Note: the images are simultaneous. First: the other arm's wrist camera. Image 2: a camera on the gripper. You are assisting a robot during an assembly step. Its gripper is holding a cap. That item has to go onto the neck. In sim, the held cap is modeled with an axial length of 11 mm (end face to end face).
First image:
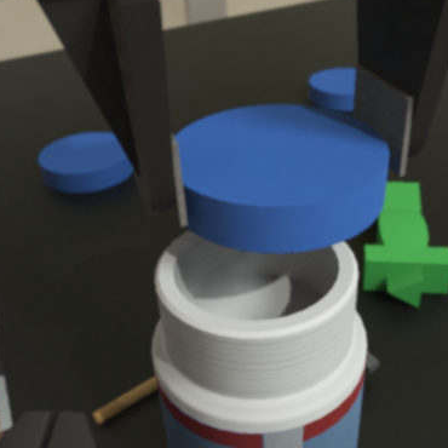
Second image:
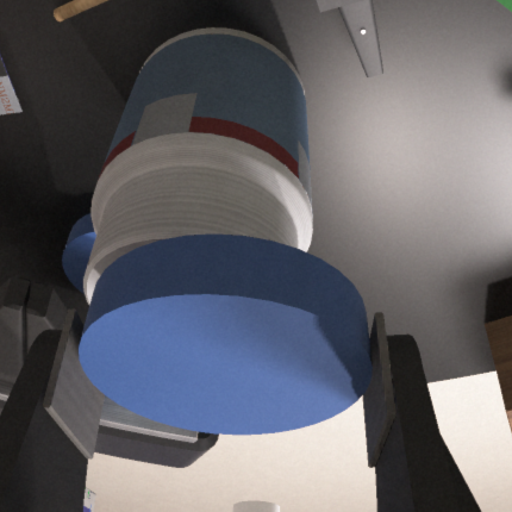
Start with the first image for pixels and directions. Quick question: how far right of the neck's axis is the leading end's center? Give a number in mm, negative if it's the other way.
5.4

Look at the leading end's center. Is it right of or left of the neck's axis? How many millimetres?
right, 5.4 mm

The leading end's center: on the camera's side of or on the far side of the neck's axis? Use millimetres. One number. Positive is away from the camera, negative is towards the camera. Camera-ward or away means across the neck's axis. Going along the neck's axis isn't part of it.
13.4

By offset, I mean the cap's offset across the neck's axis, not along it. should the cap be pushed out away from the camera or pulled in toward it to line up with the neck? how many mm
pulled in toward the camera, 13.4 mm

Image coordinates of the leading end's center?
[277, 191]

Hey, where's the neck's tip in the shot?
[256, 263]

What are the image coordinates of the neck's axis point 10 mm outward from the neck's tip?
[254, 227]

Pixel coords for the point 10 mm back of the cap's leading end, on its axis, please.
[277, 153]

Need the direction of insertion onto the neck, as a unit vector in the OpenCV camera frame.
[0.02, 0.82, 0.57]

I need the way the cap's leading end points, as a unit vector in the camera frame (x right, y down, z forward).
[0.02, 0.82, 0.57]

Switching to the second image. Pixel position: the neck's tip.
[189, 308]

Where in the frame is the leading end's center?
[228, 325]

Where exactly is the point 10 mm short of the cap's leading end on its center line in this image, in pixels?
[224, 373]

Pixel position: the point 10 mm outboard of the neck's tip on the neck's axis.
[184, 349]

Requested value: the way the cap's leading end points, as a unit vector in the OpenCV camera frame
[0.01, -0.65, 0.76]

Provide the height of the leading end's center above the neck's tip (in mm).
11.0 mm

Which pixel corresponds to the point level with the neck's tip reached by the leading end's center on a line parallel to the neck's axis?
[231, 278]

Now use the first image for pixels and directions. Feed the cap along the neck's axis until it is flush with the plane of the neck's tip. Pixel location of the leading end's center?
[278, 230]

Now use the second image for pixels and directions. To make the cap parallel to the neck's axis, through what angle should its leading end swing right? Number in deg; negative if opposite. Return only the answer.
0

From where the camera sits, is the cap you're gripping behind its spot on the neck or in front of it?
In front
